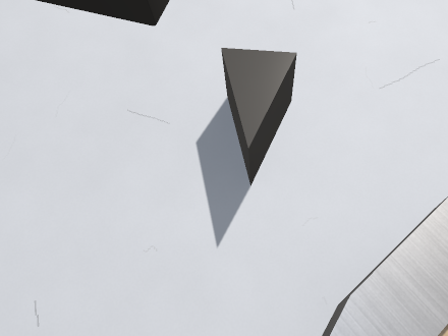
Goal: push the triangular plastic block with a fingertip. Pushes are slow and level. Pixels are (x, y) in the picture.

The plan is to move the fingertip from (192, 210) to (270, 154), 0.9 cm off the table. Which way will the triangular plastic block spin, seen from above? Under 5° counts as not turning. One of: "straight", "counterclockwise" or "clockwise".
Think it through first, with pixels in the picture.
In the picture, it goes mostly right.
The center of mass is at (256, 104). Projected to the push's height, it's at (256, 116).
The push's line passes below the center of mass.
Pushing right, below the center of mass, turns it counterclockwise.
Answer: counterclockwise
